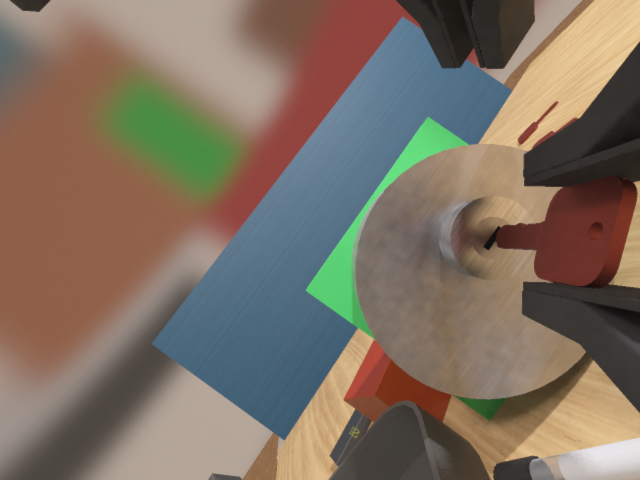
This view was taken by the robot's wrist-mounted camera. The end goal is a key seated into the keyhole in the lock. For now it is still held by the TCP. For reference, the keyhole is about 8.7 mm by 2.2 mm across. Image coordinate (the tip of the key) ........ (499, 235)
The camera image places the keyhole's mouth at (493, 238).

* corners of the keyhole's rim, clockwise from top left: (498, 225), (503, 229), (488, 250), (482, 247)
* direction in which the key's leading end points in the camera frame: [0.04, 0.00, 1.00]
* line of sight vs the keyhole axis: 24°
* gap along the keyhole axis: 0.0008 m
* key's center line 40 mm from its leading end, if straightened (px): (585, 233)
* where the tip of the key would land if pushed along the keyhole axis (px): (498, 235)
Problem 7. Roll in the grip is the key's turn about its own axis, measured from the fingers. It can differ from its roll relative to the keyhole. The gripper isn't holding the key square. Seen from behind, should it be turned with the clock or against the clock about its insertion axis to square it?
It should be turned against the clock.
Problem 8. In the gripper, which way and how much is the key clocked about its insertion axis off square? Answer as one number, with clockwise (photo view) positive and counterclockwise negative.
13°
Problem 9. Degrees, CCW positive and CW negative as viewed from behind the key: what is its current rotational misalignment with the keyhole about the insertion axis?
20°
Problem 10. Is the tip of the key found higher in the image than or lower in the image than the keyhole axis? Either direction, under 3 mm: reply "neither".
neither
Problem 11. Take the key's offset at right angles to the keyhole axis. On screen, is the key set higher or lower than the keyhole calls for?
higher
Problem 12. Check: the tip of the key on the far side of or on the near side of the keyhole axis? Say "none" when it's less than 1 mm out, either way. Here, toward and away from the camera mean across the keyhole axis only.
far side
